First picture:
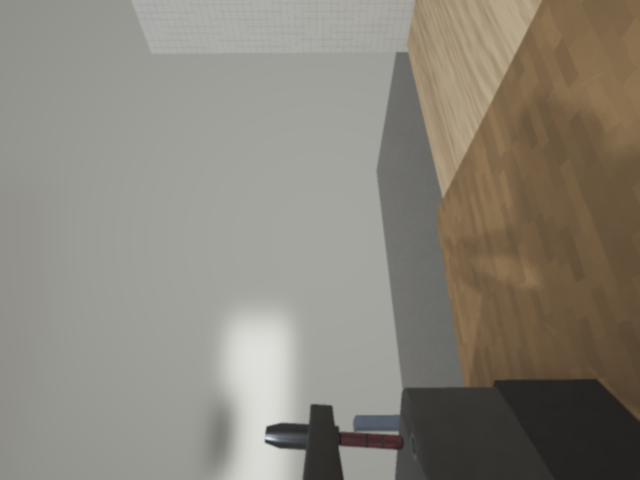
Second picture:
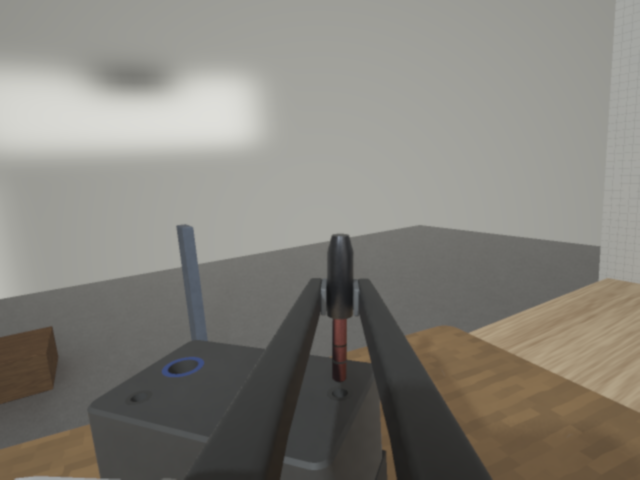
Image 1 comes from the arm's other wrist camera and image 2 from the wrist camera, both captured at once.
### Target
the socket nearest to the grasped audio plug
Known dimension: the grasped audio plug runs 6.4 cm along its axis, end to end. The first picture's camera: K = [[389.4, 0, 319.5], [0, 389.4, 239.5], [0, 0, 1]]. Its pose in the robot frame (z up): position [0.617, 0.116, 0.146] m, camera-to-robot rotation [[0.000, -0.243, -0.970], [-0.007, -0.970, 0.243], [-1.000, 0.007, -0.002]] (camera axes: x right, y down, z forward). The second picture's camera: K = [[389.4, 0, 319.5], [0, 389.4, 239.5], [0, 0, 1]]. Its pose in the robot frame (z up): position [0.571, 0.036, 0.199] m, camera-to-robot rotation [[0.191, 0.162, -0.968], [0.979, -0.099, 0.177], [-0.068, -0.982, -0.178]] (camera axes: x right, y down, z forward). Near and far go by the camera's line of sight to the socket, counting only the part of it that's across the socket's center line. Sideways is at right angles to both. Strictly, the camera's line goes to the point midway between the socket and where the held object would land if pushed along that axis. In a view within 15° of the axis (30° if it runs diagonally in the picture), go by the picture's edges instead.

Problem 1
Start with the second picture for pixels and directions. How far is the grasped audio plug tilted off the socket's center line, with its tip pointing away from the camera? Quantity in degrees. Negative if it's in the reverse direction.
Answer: 0
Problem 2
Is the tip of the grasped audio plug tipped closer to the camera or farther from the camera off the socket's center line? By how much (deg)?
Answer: 0 degrees
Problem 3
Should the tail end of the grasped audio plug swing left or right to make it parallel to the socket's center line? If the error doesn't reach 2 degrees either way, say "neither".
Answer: Left
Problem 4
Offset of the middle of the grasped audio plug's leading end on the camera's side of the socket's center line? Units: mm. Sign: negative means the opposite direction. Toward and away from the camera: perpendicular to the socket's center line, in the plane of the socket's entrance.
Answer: -3.2
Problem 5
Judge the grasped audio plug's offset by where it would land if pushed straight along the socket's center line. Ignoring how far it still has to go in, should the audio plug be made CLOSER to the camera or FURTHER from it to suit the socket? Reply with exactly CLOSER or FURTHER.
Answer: CLOSER
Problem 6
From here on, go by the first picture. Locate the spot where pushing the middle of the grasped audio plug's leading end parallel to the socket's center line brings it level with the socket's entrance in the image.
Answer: (412,442)
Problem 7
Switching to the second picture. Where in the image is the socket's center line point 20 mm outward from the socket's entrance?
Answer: (337,349)
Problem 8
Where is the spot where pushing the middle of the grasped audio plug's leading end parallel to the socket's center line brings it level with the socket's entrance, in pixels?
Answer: (339,389)
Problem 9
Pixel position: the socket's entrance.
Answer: (339,393)
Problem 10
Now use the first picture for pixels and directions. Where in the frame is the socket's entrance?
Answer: (413,446)
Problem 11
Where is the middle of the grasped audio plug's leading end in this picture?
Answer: (402,442)
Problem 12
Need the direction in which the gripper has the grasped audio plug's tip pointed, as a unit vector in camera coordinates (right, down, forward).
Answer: [1.00, 0.06, 0.00]
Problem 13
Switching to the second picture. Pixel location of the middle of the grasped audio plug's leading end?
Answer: (339,379)
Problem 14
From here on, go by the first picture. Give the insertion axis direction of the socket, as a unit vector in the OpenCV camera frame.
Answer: [1.00, -0.01, 0.00]
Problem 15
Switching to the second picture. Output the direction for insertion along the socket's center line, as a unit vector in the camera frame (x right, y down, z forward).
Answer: [0.07, 0.98, 0.18]
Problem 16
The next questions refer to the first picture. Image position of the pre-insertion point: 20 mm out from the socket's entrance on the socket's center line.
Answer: (370,446)
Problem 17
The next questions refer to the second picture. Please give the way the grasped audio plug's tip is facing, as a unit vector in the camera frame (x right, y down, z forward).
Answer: [0.00, 0.98, 0.18]
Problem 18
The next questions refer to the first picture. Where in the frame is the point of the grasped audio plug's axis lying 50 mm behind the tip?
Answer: (295,436)
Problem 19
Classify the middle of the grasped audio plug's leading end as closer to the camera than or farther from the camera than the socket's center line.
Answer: Farther
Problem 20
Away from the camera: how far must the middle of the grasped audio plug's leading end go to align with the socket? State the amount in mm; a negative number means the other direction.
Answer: -2.8
